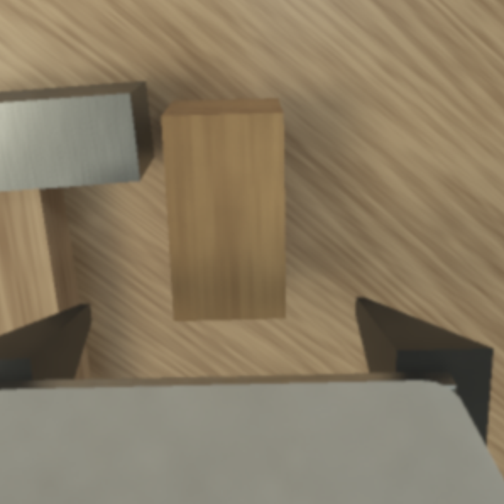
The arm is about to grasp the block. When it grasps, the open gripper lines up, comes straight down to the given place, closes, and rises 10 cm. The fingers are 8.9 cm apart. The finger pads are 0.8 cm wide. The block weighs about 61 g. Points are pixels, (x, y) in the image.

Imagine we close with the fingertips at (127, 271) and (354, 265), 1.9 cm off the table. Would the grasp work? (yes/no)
yes
